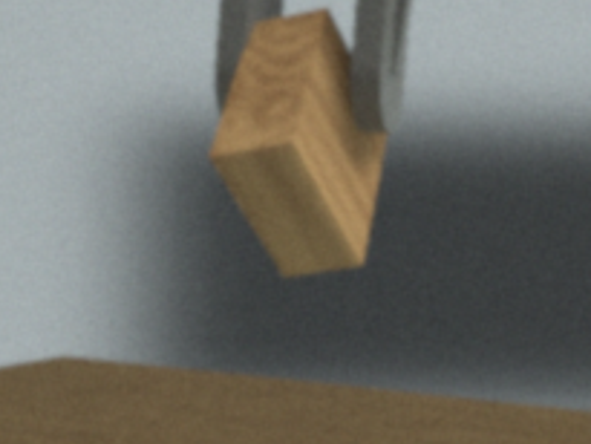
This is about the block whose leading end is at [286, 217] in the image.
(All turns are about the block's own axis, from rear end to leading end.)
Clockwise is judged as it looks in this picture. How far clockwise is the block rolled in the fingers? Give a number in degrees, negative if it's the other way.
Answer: -13
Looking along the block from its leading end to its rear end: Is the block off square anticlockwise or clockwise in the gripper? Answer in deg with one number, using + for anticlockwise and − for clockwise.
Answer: 13
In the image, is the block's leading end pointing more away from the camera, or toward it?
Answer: Toward
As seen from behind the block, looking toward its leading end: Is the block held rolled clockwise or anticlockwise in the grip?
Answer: Clockwise
